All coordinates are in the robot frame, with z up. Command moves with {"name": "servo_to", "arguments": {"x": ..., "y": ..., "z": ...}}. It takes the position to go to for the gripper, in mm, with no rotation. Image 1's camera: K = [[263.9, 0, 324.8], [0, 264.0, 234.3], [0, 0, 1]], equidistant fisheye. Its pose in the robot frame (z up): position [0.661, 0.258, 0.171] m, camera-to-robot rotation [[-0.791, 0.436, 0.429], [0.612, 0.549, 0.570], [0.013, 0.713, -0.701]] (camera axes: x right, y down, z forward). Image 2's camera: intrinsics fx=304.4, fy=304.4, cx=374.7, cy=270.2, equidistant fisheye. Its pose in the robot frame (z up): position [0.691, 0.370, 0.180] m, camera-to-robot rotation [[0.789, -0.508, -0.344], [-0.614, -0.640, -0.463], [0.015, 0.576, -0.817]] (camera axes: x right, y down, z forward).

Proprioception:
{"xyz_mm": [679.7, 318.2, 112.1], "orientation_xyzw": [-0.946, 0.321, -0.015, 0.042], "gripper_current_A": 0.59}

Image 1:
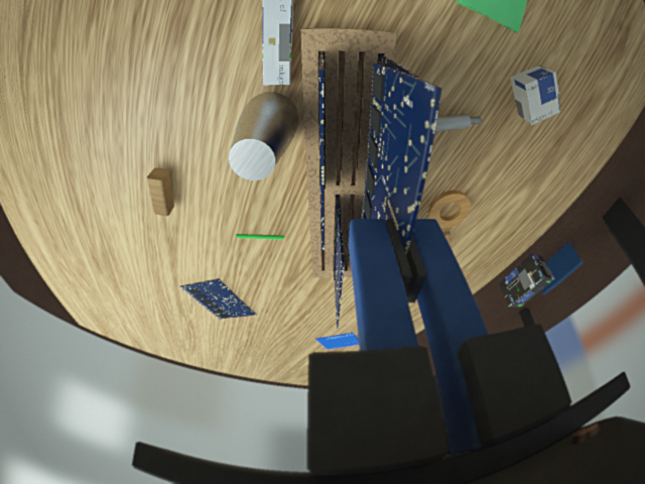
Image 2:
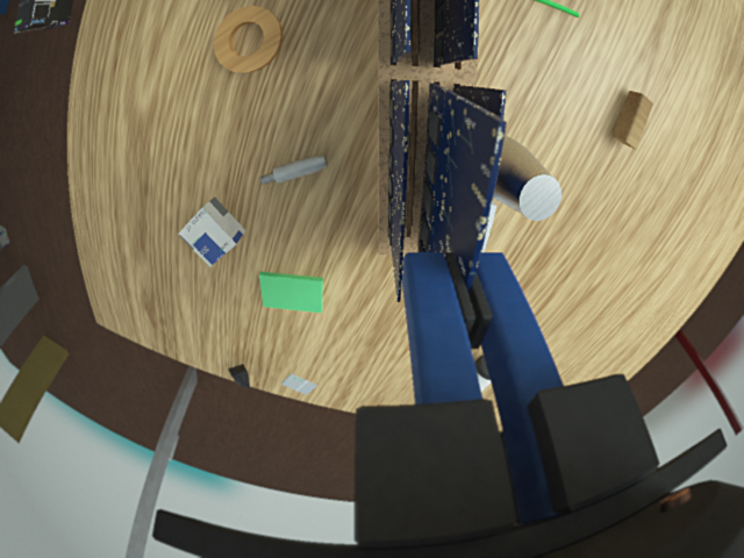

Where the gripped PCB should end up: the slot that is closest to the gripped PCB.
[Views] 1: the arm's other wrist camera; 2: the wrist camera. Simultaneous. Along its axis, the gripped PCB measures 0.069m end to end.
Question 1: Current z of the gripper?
112.1 mm
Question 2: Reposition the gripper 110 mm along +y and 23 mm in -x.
{"name": "servo_to", "arguments": {"x": 656.7, "y": 428.2, "z": 112.1}}
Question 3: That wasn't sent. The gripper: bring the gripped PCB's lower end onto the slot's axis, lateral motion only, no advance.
{"name": "servo_to", "arguments": {"x": 679.9, "y": 318.1, "z": 112.1}}
